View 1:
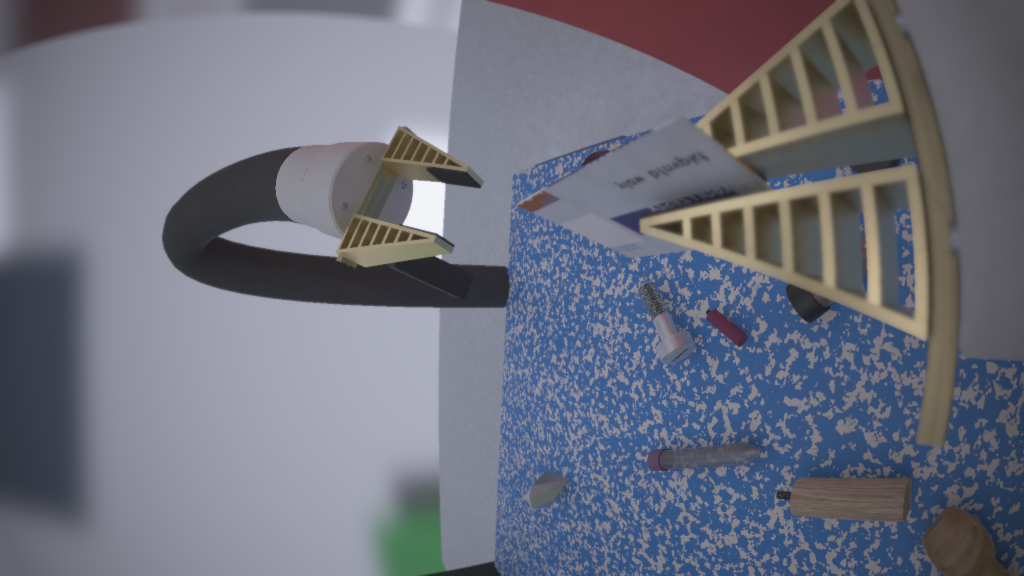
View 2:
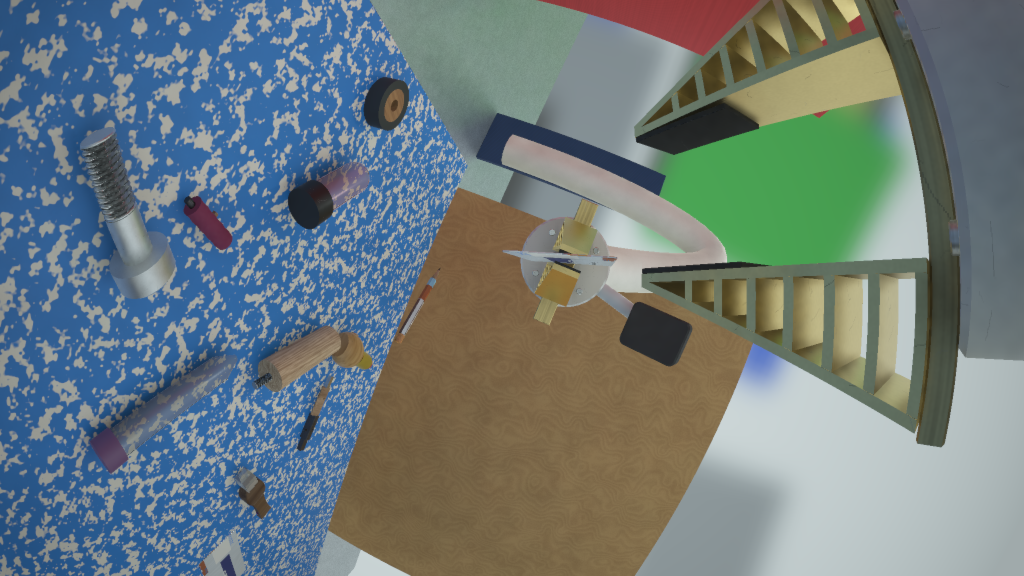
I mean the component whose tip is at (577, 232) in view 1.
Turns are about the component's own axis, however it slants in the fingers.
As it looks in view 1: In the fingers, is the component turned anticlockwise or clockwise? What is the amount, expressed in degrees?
19° clockwise
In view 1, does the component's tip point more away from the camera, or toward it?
Away
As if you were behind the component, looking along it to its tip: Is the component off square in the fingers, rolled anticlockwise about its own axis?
No
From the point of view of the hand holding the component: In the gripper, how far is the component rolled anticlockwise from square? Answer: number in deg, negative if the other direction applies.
-19
